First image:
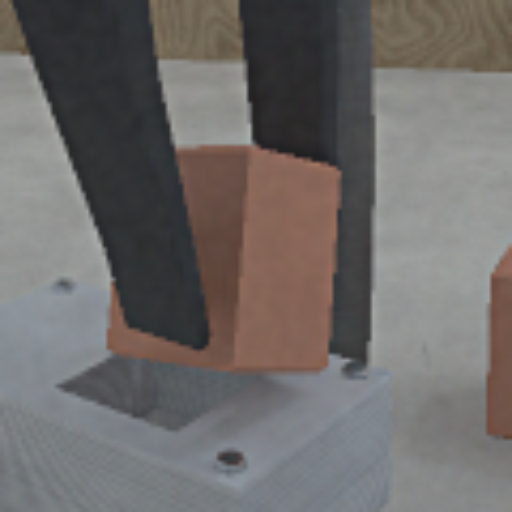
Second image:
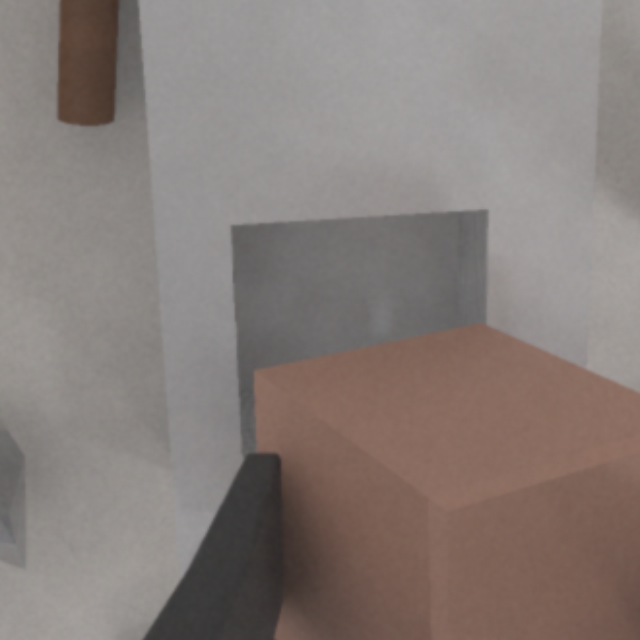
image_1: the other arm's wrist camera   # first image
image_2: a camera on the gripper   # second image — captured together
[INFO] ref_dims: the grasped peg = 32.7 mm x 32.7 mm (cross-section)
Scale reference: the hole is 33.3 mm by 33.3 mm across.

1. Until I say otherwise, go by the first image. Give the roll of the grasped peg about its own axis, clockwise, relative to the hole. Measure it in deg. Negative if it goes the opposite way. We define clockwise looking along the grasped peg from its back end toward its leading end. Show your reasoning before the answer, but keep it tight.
Across its leading end, its midline runs from (161, 354) to (277, 372)
Matched to the hole, that would run from (159, 354) to (278, 372)
So it's rolled about 2° clockwise
Final answer: 2
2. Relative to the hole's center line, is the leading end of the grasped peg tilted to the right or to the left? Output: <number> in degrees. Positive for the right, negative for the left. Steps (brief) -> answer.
Leading end at (216, 363)
30 mm back along its center line: (228, 218)
If it were straight, that would be at (212, 225)
The difference has a component of 18.0 px to the right
At about 4.89 px/mm, that's 18.0 / 4.89 = 3.7 mm
Its back end leans asin(3.7 / 30) = 7° that way, so its leading end points to the left
Final answer: -7
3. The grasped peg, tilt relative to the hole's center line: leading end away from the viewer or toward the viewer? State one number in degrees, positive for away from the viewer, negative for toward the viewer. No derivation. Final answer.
-22
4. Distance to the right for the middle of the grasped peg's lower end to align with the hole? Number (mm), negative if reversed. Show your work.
Leading end at (216, 363), hole at (162, 378)
Gap along the axis ≈ 7.7 mm
Pushed straight in, it lands at (217, 397)
Its miss has a component of 54.1 px to the right
Scale that way ≈ 4.71 px/mm
Offset = 54.1 / 4.71 = 11.5 mm
Final answer: -11.5
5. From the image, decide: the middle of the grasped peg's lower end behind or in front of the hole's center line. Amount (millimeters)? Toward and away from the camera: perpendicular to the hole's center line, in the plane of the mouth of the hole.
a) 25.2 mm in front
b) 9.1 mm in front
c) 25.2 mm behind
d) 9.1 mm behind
b
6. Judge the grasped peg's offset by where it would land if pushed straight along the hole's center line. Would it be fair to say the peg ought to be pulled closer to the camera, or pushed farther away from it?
pushed
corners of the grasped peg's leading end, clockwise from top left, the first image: (113, 353), (204, 355), (319, 372), (231, 372)
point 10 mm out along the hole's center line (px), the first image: (161, 336)
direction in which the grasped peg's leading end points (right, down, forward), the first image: [-0.09, 0.99, -0.13]
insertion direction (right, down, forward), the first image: [0.05, 0.97, 0.24]
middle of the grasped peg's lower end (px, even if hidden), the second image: (373, 464)
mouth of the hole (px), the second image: (364, 335)
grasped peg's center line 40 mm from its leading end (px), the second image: (561, 603)
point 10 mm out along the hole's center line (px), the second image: (373, 370)
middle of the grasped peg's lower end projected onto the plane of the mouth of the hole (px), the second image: (366, 433)
